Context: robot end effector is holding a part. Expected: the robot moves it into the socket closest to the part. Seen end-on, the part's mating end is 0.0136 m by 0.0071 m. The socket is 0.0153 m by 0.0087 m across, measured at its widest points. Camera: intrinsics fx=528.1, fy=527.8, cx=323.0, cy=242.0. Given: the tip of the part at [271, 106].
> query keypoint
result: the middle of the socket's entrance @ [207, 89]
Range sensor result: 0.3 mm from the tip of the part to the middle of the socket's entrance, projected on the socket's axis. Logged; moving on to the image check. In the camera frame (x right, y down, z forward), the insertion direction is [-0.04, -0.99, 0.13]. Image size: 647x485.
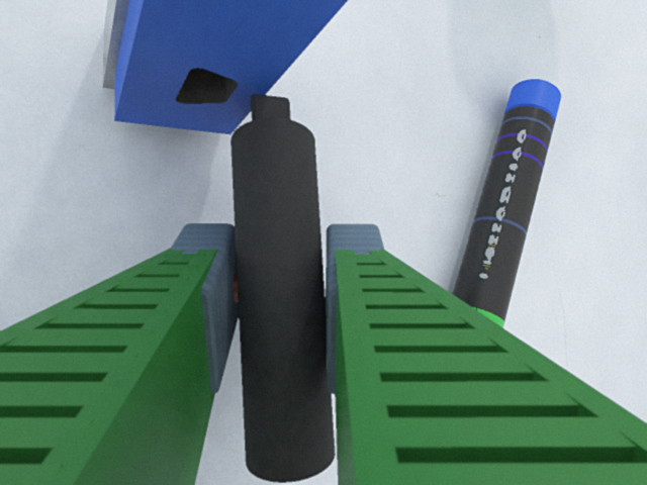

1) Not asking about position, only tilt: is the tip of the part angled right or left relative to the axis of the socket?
Left
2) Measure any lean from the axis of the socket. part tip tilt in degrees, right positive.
-2
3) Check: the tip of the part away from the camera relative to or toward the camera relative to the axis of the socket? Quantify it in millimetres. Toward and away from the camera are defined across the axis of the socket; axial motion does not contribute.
6.2 mm away
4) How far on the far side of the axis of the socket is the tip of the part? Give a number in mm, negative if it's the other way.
6.2
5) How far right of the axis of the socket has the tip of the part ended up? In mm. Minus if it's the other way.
11.7
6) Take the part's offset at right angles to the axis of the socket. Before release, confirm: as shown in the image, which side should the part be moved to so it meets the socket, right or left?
Left
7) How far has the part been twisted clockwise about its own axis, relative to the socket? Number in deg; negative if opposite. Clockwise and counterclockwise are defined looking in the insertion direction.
-23
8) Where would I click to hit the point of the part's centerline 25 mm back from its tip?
[278, 234]
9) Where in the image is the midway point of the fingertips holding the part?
[282, 268]
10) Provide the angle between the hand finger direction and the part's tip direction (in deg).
60
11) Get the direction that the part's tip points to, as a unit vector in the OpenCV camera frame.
[-0.06, -0.99, 0.11]
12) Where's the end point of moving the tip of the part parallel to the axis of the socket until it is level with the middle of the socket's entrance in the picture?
[271, 104]
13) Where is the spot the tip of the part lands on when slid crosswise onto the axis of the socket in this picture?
[207, 91]
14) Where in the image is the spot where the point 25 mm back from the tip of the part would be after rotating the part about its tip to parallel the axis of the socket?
[274, 234]
